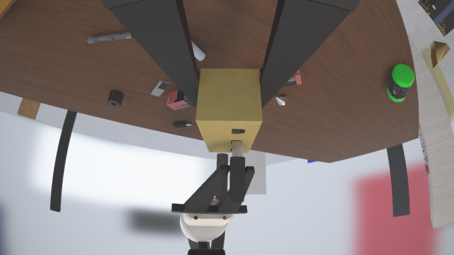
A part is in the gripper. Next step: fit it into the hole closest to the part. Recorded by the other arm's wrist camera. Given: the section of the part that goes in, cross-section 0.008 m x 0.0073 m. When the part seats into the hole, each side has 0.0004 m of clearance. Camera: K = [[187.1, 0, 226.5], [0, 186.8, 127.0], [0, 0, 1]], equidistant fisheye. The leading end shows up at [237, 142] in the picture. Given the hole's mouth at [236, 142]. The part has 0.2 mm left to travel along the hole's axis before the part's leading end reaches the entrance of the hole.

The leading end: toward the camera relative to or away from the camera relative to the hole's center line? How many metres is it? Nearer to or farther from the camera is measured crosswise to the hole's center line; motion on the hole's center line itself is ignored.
Hard to tell from this view: probably between 0.0020 m toward and 0.0090 m away. I'd look again from closer, or from another side.

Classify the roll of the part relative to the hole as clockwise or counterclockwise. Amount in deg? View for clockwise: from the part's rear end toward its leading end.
Hard to tell from this view: probably between 25° clockwise and 17° counterclockwise. I'd look again from closer, or from another side.

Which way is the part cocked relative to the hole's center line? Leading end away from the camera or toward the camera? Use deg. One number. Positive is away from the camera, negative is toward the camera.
0
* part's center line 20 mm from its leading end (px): [237, 170]
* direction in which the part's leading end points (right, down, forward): [0.01, -0.93, 0.36]
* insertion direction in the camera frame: [0.01, -0.93, 0.36]
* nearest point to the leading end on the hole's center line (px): [236, 142]
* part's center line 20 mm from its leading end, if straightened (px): [237, 170]
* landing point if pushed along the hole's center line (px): [237, 142]
